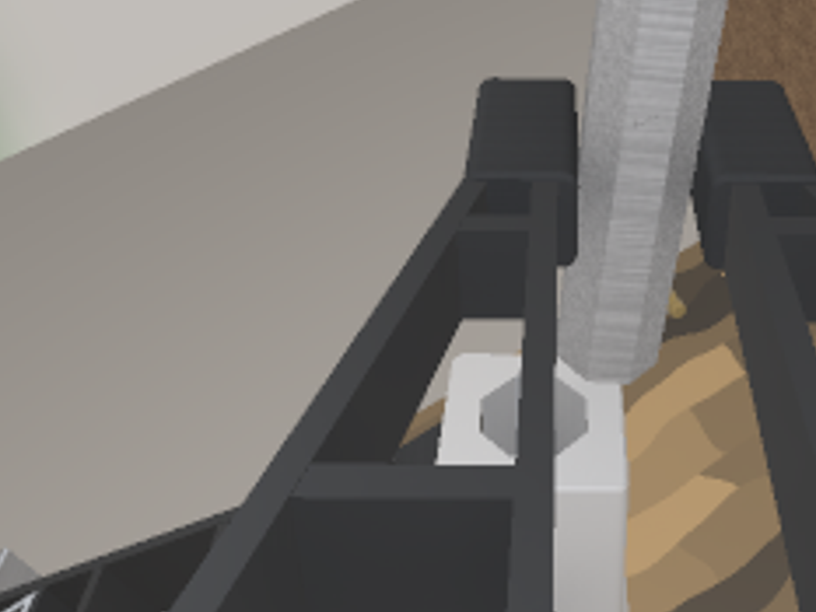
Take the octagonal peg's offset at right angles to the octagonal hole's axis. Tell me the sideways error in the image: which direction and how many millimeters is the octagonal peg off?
Right, 8.3 mm
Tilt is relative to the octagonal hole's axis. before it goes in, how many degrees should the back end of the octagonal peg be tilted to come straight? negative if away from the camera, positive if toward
-6.1°
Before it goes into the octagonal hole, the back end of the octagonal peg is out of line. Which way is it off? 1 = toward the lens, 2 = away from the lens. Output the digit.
1
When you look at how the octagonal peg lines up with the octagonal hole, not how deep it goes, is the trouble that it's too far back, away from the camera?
Yes
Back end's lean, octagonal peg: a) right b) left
a
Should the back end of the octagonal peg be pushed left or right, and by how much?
Left, 4.8°
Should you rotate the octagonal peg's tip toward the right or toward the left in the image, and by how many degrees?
Toward the right, 4.8°
